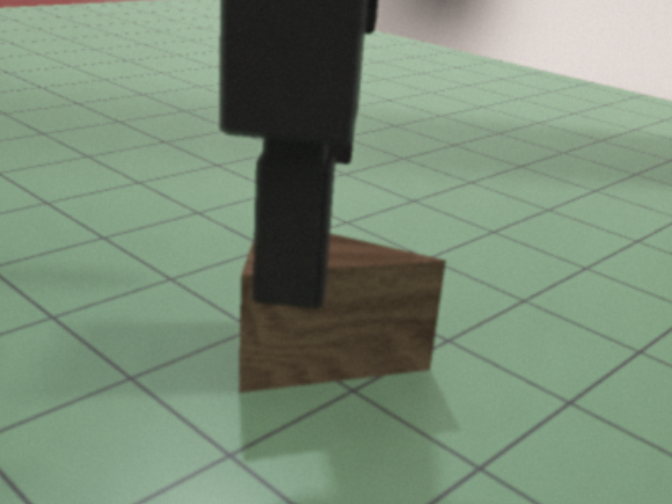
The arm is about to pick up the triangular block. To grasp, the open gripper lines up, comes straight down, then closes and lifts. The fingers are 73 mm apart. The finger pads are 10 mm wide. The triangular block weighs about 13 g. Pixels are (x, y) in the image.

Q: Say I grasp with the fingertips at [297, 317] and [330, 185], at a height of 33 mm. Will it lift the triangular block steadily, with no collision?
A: No.
